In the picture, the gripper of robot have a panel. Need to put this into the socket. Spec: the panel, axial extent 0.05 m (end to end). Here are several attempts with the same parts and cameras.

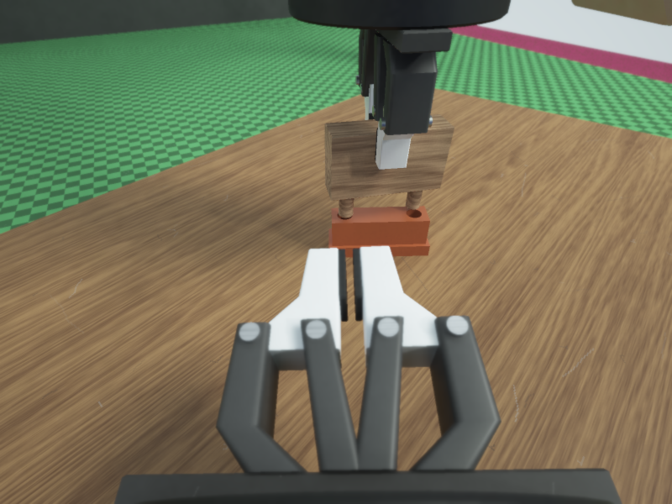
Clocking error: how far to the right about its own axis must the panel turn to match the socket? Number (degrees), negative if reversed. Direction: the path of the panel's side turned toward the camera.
-11

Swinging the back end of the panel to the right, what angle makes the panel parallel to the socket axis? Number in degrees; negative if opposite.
-2

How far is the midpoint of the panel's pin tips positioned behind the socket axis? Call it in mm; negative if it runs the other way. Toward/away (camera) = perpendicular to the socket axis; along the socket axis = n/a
0.2

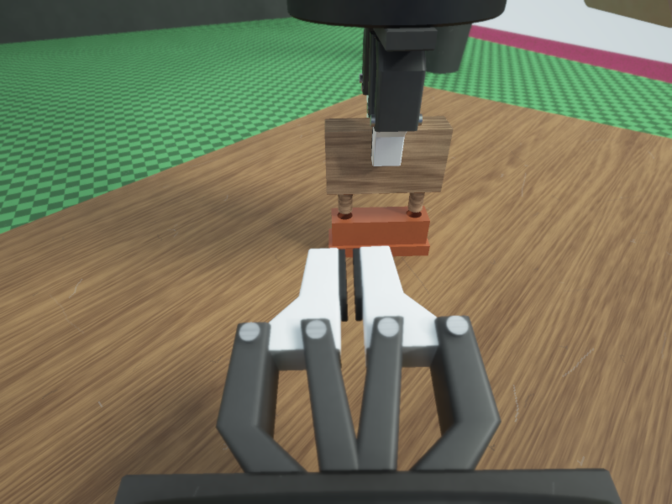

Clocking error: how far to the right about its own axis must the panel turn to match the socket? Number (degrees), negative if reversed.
0

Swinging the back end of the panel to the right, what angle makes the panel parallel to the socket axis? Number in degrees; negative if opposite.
0

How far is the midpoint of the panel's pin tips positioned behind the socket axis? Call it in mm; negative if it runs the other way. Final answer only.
0.0

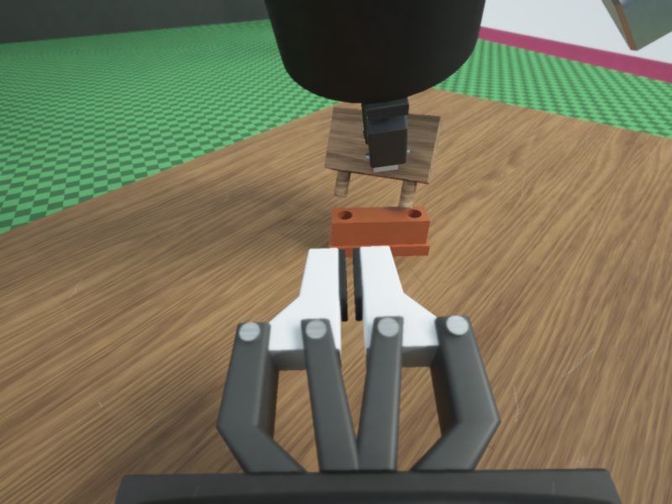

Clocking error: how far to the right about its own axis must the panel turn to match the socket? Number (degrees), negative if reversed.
23

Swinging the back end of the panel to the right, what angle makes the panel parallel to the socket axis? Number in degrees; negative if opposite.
-6

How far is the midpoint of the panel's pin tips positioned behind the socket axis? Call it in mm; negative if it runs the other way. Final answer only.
8.5

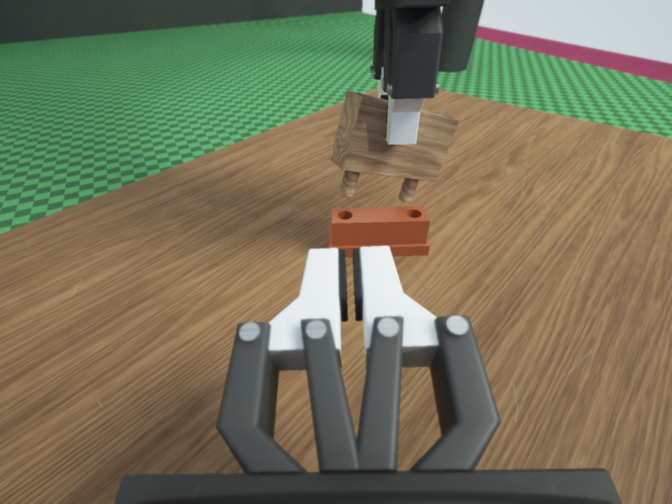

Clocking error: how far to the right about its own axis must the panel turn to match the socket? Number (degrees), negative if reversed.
-22

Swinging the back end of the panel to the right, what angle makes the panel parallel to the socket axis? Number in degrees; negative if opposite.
-13

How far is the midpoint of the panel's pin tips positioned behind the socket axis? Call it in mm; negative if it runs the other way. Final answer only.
1.8

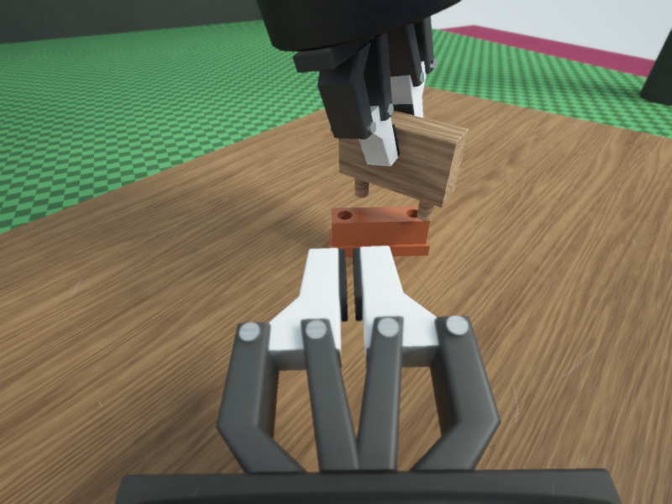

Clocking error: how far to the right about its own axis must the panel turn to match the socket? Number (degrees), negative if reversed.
35

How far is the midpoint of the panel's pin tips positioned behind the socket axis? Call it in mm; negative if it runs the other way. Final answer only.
1.6

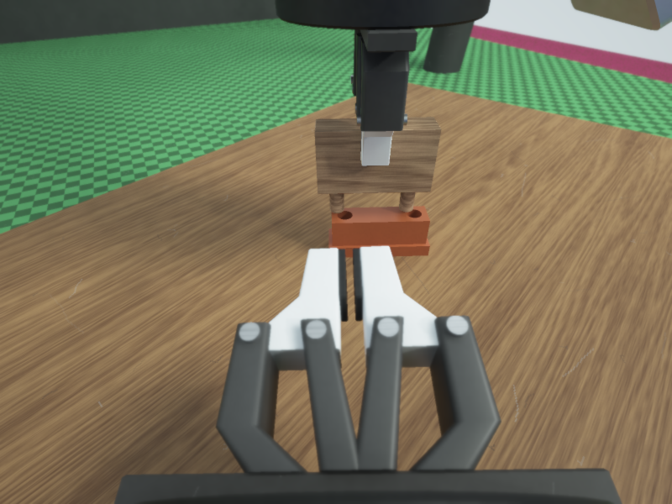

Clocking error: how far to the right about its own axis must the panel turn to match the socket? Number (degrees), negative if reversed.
1

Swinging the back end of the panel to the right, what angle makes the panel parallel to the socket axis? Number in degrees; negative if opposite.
0

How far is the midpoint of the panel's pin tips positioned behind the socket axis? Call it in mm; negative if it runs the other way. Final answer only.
1.7
